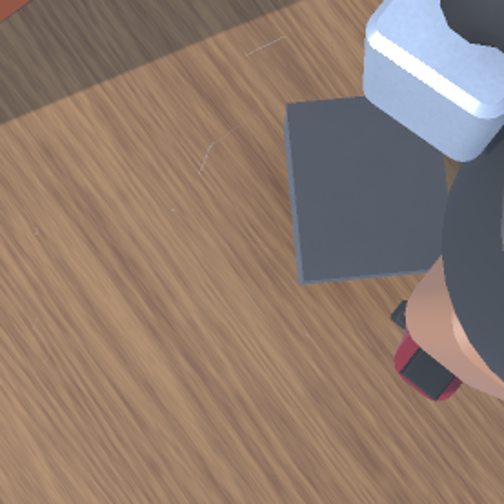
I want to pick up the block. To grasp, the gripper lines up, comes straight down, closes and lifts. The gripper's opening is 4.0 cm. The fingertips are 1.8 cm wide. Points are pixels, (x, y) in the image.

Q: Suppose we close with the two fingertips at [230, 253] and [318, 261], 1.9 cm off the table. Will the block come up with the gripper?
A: No
